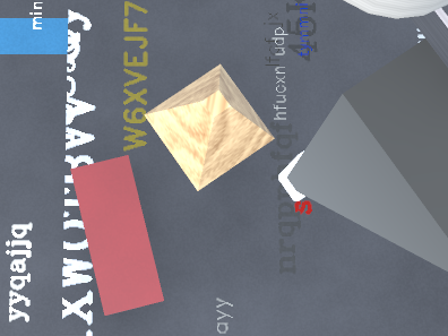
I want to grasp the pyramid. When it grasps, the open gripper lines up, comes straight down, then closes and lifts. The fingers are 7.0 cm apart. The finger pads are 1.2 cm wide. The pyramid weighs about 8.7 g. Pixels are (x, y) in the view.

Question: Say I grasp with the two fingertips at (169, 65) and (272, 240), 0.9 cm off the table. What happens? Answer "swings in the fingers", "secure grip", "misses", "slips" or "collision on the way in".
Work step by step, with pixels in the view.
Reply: Way in: clear.
The fingers overlap it by 2.3 cm from their tips.
Width at the pads: 2.5 cm
Once gripped, the pads press on it about 25° from head-on.
Weight: about 8.7 g
Center of mass: (211, 120), 0.3 cm horizontally from the middle of where it's gripped
The pads can hold that.
Answer: secure grip
